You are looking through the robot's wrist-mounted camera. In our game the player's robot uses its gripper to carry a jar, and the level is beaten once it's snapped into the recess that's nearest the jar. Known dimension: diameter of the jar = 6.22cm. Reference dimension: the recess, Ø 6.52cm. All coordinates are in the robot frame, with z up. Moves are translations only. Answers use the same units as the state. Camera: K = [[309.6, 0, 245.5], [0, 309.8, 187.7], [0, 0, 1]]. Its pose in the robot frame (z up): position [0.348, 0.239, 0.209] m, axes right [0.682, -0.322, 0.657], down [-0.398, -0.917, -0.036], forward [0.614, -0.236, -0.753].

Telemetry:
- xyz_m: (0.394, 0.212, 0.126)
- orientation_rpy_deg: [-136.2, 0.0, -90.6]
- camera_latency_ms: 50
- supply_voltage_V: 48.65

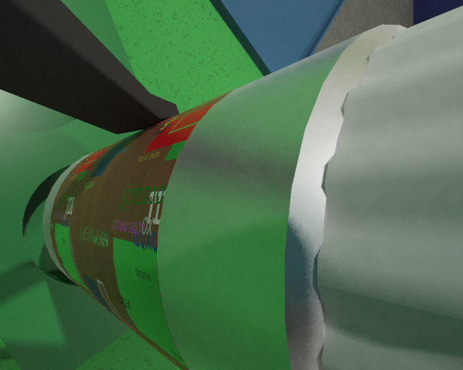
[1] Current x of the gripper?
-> 0.394
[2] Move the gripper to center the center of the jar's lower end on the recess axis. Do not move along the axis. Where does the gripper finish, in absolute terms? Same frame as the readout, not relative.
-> (0.392, 0.209, 0.126)
